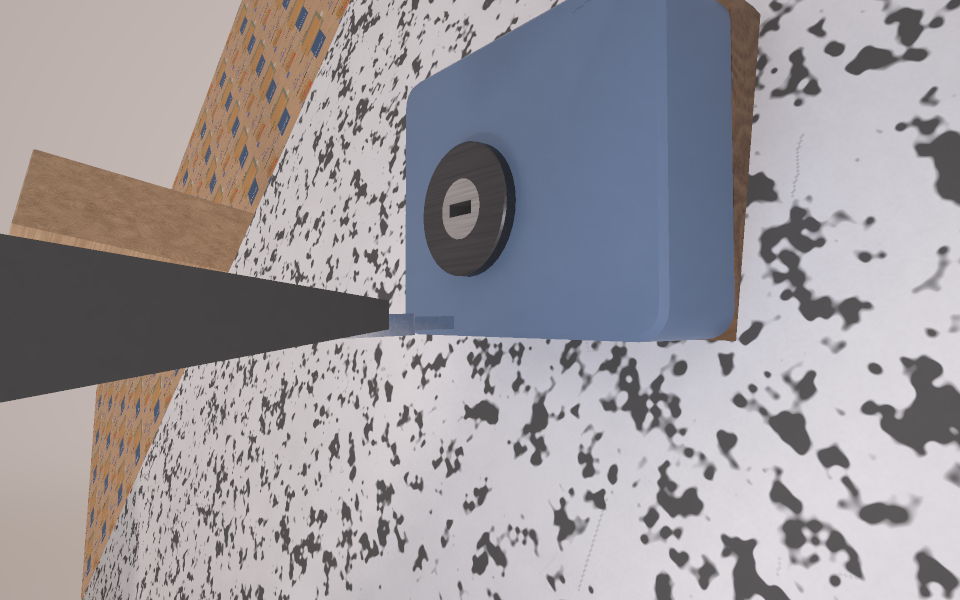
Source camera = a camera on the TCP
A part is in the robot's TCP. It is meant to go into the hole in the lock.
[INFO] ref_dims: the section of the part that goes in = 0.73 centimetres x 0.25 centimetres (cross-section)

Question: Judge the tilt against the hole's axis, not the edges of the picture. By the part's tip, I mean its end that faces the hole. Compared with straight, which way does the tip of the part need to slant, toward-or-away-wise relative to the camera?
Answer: Toward the camera

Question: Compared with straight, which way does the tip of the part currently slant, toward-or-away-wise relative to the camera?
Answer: Away from the camera

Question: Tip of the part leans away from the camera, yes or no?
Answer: Yes

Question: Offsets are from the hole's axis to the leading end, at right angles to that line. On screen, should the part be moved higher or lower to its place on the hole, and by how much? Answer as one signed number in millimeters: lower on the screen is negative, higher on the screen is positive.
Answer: +23.8 mm

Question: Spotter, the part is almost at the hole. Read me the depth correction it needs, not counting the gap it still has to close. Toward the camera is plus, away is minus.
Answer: -8.4 mm

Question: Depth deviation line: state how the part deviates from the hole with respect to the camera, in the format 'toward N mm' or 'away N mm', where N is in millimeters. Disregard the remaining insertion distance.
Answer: toward 8.4 mm

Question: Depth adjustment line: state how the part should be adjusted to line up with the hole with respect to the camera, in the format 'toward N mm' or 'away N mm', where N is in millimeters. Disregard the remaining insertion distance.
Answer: away 8.4 mm
